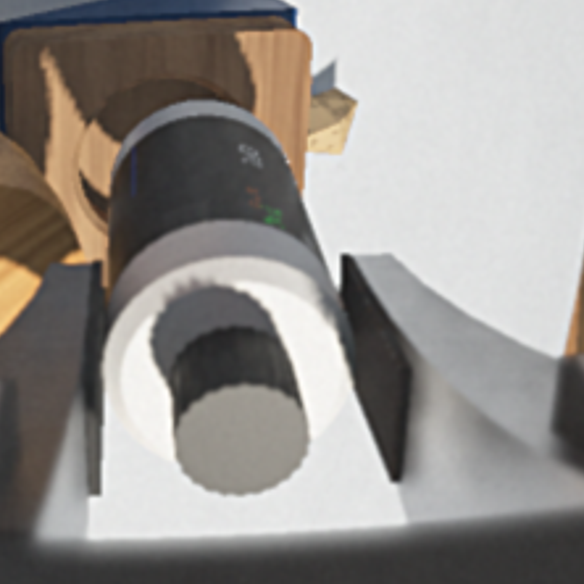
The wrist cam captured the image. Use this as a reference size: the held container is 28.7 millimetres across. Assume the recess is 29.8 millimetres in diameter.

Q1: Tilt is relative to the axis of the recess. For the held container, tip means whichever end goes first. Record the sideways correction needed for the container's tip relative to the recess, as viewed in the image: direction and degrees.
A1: Left, 14°

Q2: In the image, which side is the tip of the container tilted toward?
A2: Right

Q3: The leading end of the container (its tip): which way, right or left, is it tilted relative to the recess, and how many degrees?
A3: Right, 14°

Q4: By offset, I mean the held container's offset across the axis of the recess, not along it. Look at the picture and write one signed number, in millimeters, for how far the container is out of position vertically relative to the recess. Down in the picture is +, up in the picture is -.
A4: -2.1 mm

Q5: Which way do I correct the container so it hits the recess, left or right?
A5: left

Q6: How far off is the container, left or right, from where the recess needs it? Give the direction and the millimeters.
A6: 1.6 mm right

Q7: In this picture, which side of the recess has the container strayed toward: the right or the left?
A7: It has strayed toward the right.
